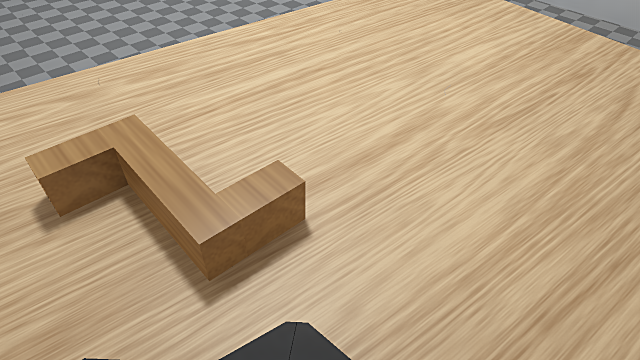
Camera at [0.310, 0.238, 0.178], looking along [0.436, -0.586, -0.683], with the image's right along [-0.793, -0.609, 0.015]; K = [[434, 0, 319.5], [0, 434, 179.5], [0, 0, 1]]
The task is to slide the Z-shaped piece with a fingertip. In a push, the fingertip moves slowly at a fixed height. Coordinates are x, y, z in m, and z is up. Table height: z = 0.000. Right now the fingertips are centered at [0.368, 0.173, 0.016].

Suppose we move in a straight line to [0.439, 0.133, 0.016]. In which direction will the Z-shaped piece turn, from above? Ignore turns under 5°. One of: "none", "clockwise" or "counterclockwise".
counterclockwise

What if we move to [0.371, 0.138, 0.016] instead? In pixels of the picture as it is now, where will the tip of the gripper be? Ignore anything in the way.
[341, 265]

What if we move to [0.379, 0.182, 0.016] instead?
[261, 326]

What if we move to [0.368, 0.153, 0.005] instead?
[326, 306]

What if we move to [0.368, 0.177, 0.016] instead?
[290, 334]
